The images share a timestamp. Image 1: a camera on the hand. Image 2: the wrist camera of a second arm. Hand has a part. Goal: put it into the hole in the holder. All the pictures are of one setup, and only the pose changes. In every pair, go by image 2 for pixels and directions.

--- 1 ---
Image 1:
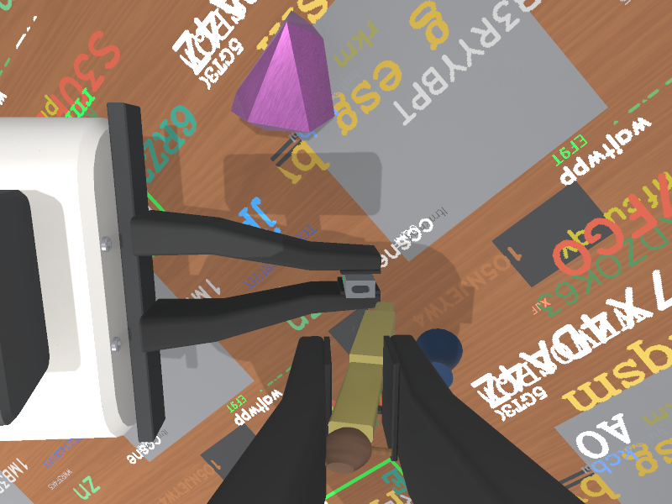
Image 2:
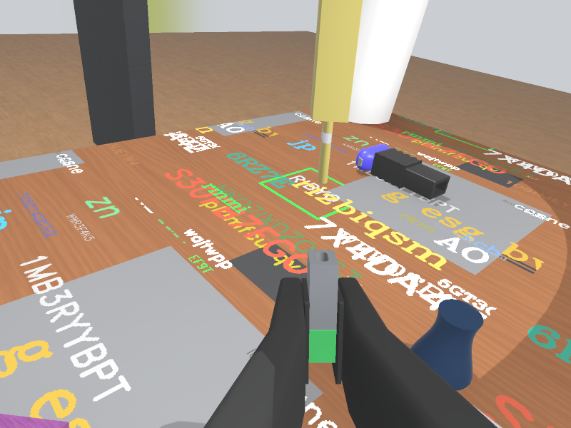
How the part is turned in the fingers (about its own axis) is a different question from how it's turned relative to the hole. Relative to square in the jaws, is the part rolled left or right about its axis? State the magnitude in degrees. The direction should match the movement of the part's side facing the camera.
right, 0.3°
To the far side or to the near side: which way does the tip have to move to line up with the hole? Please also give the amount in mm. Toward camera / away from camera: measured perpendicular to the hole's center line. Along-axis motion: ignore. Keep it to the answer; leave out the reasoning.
near side, 6.0 mm
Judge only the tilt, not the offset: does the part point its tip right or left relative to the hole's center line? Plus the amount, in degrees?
left, 4.0°
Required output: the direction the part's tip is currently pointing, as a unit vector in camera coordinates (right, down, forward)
[-0.05, 0.89, 0.46]

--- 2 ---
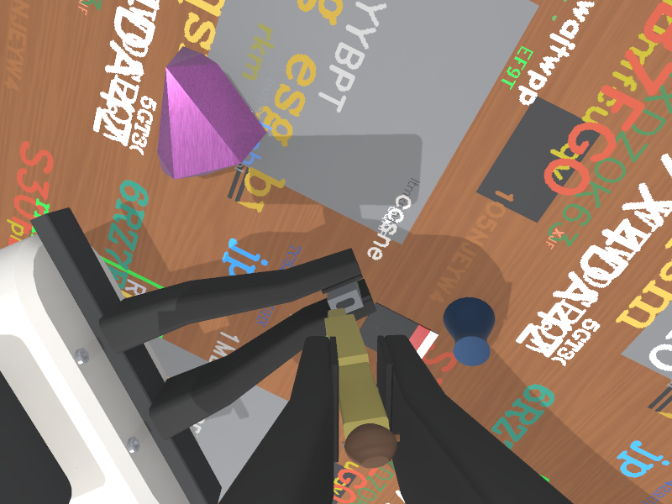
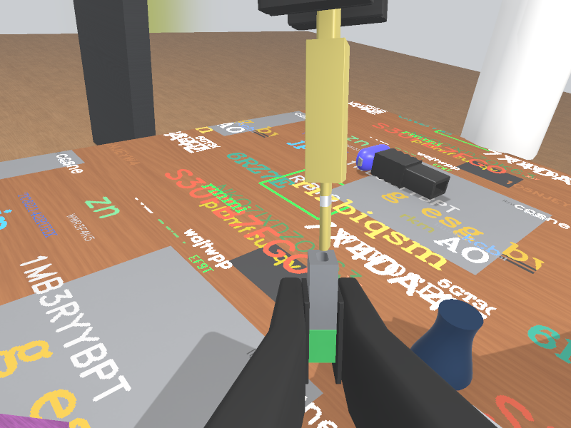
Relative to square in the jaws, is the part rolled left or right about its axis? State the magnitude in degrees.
right, 7.6°
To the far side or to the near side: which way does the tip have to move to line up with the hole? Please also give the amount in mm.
far side, 3.2 mm
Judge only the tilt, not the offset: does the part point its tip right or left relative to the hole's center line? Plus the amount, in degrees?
right, 0.3°
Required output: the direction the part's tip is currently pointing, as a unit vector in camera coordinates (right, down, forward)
[0.00, 0.98, 0.18]

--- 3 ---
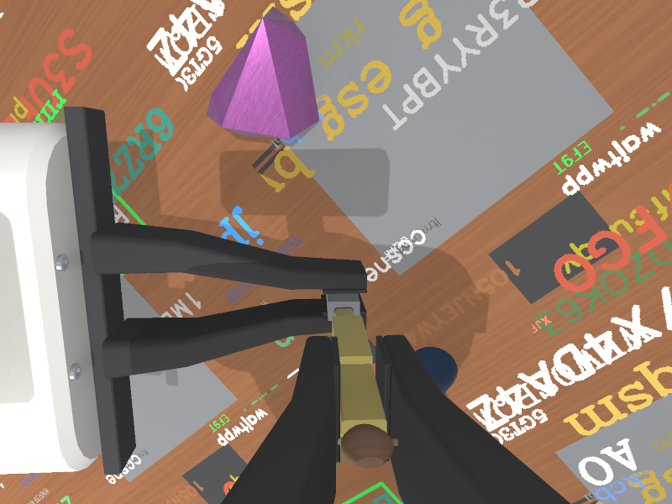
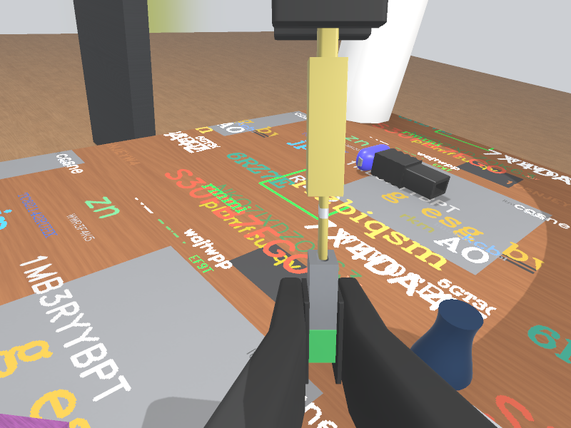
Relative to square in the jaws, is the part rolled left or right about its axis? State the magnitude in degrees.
0.0°
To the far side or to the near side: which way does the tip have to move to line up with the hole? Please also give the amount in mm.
0.0 mm
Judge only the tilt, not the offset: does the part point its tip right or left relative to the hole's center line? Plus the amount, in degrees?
0.0°
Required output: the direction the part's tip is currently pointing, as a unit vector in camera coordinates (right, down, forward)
[0.00, 0.97, 0.25]

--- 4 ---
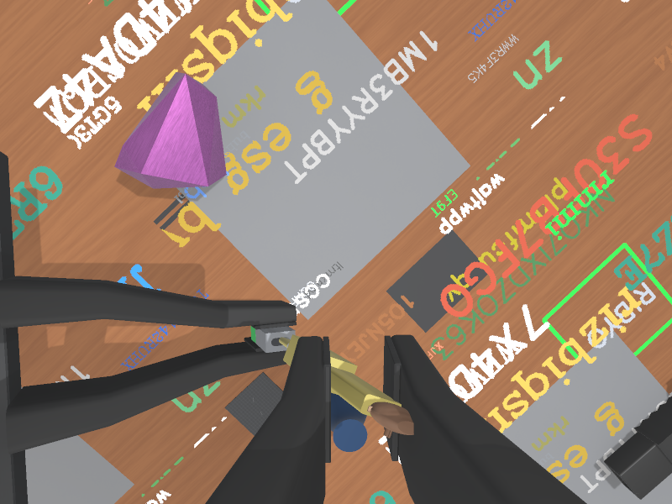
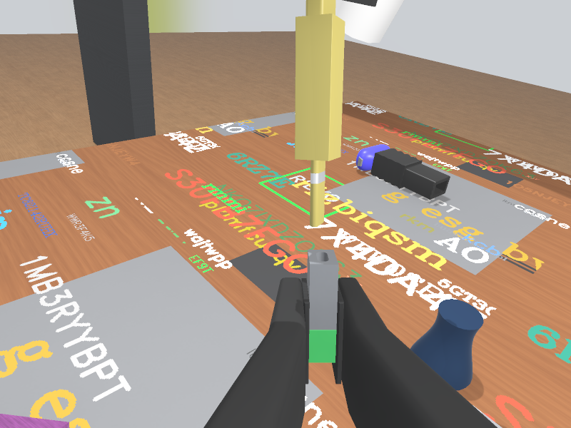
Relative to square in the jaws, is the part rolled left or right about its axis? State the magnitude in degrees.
left, 22.2°
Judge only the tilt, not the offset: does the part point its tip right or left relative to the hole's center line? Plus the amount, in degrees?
0.0°
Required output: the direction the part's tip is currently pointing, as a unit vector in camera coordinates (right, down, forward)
[0.00, 0.97, 0.24]

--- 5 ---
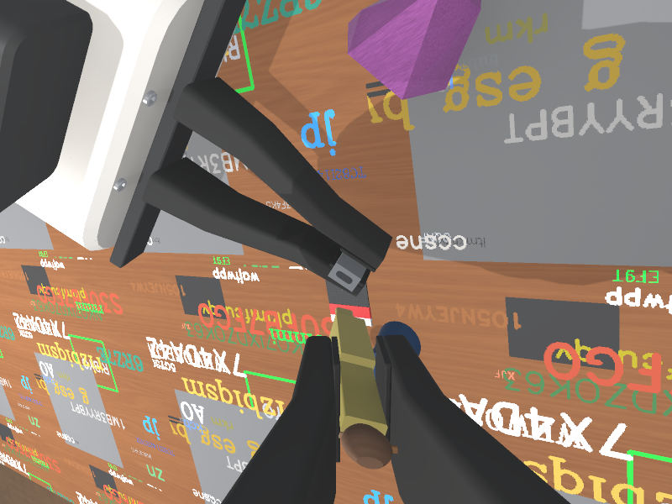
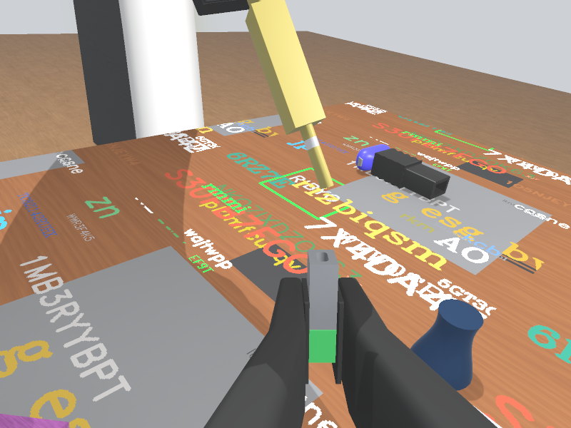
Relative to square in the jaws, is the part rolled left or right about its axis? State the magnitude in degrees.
left, 15.6°
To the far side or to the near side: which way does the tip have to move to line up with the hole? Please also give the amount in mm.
near side, 5.2 mm
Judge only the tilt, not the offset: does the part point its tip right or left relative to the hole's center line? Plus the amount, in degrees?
right, 20.9°
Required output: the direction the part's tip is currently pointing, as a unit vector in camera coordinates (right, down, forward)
[0.34, 0.94, 0.08]
